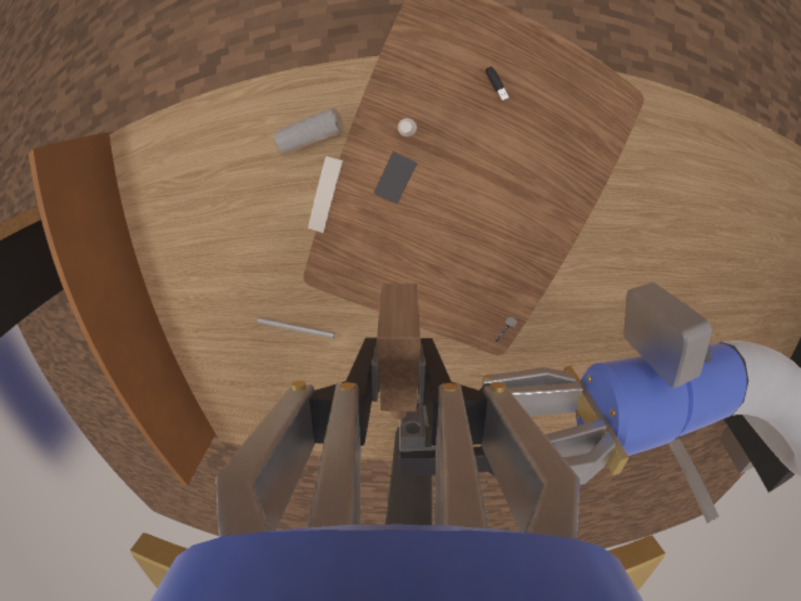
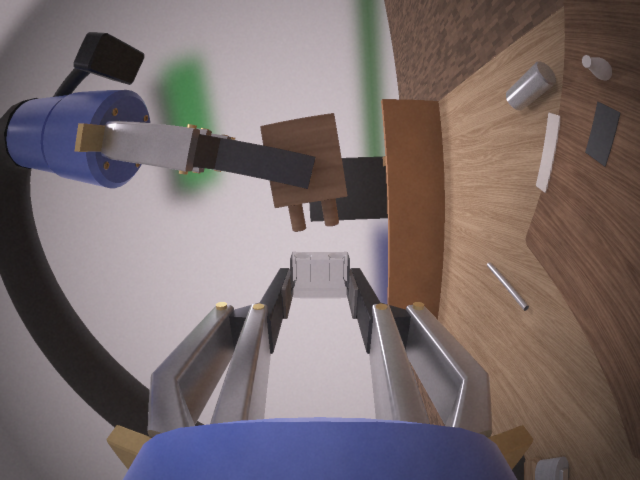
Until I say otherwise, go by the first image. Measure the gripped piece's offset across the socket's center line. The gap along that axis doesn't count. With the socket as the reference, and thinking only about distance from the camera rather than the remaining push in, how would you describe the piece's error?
Closer to the camera than the target
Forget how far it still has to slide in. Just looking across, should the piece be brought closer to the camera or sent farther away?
farther away
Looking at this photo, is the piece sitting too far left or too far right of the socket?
It's sitting too far left.
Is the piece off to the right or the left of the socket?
It's off to the left.
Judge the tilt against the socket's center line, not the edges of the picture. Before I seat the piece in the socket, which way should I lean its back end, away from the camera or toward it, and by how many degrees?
Away from the camera, by 9 degrees.
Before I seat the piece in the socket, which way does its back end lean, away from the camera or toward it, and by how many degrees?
Toward the camera, by 9 degrees.
